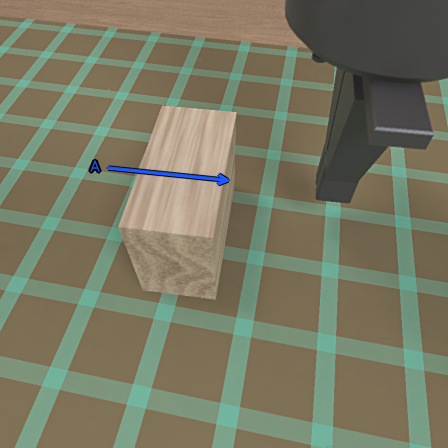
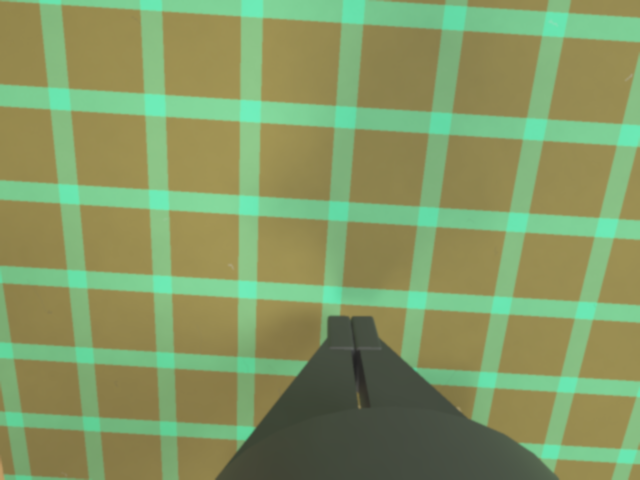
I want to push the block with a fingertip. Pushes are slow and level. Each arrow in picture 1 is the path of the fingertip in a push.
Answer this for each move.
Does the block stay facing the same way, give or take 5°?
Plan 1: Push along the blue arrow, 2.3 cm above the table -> No
